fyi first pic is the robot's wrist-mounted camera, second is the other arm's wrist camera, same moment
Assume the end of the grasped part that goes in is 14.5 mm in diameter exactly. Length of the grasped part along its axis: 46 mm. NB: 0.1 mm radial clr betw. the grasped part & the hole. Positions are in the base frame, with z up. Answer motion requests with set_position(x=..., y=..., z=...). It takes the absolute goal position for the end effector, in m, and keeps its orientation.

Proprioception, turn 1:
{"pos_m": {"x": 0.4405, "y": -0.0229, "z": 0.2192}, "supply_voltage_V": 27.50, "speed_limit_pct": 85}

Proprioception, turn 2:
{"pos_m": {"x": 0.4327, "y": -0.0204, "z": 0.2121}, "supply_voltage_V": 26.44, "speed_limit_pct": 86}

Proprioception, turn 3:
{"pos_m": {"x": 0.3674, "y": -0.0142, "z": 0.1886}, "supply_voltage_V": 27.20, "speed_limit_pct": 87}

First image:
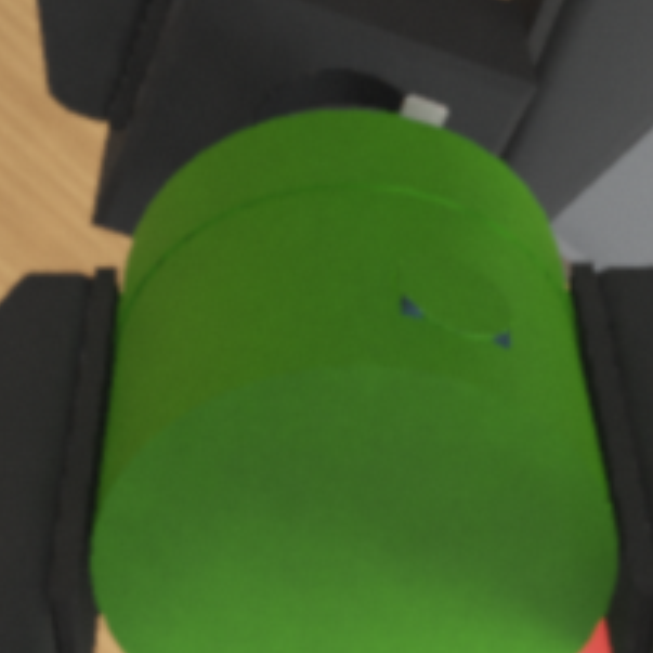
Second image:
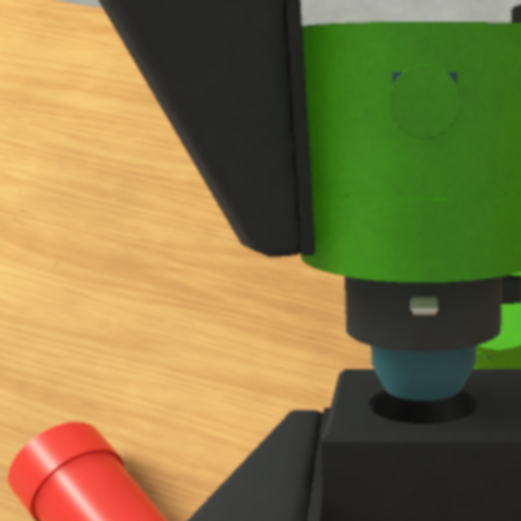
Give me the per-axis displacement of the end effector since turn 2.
{"x": -0.0653, "y": 0.0062, "z": -0.0235}

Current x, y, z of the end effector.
{"x": 0.3674, "y": -0.0142, "z": 0.1886}
